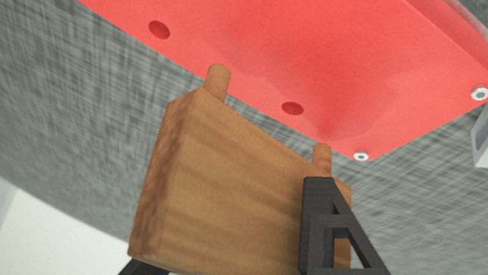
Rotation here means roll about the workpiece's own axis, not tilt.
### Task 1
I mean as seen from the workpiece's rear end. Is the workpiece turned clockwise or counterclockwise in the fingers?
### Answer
Counterclockwise
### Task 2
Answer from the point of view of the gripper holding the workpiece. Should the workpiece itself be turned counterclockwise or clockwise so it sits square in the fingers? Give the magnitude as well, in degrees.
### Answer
31° clockwise
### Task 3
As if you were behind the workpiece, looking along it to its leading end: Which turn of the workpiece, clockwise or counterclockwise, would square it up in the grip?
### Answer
Clockwise
